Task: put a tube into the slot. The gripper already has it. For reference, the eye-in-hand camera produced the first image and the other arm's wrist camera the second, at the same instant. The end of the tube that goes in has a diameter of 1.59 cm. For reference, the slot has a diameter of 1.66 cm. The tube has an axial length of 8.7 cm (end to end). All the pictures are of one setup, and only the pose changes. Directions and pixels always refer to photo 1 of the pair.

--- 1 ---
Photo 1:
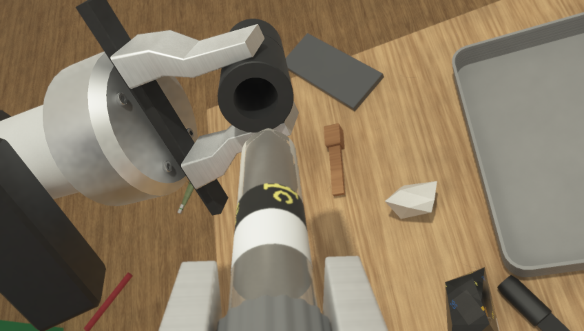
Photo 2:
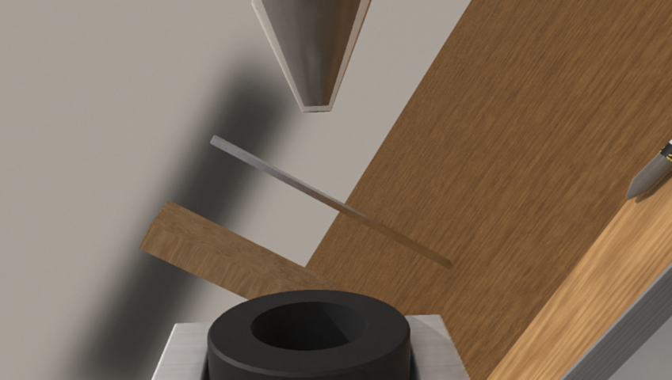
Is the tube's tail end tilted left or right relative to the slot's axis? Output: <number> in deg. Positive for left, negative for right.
2
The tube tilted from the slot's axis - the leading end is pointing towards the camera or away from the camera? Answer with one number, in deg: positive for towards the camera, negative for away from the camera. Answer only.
-1
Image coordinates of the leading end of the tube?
x=268, y=134
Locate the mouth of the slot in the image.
x=255, y=98
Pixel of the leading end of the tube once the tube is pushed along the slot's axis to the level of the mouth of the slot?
x=265, y=99

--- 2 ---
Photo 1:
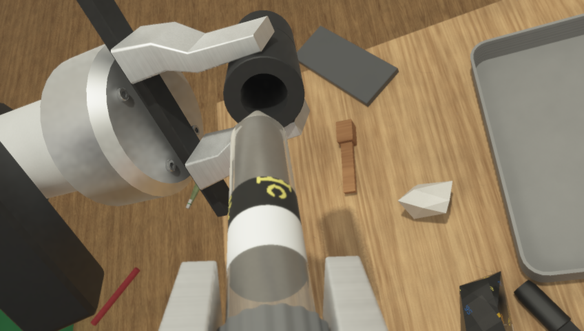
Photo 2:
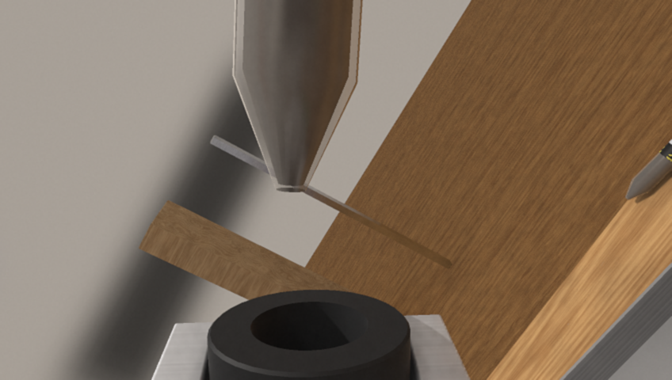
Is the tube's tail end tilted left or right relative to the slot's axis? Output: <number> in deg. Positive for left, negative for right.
-2
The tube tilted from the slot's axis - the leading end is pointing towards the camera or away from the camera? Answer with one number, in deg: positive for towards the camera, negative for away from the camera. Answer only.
3
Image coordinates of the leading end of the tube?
x=257, y=116
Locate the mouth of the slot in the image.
x=264, y=96
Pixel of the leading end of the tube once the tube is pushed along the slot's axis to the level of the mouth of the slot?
x=257, y=92
